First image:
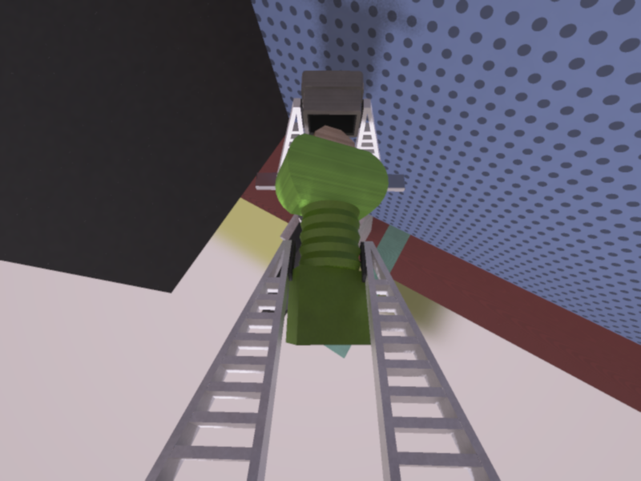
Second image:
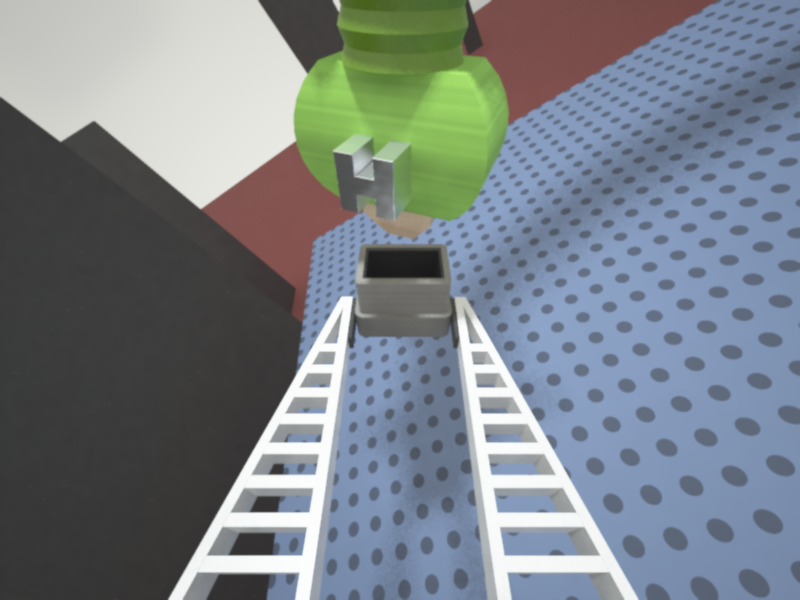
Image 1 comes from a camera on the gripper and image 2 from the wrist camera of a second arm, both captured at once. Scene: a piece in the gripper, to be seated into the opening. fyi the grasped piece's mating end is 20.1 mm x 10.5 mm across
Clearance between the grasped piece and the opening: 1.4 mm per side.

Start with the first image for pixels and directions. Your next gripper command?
Roll the piece 22° anticlockwise, as seen from its tail end. Move the piece 5.0 mm away from the viewer. Then guide it straight in.
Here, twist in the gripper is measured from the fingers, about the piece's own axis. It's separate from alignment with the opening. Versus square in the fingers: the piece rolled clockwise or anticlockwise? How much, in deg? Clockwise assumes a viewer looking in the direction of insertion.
22° clockwise
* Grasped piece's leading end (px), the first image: (331, 130)
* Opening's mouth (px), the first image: (331, 125)
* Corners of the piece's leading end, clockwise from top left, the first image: (325, 125), (341, 130), (337, 135), (321, 131)
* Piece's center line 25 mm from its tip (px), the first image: (330, 175)
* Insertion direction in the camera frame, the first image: [0.02, -0.95, 0.30]
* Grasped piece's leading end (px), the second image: (403, 232)
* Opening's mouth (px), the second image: (403, 262)
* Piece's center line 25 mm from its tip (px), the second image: (402, 148)
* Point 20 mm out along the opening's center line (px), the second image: (403, 204)
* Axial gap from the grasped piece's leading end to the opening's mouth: 7.6 mm
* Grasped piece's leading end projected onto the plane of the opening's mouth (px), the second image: (403, 251)
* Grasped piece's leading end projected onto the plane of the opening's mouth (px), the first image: (331, 118)
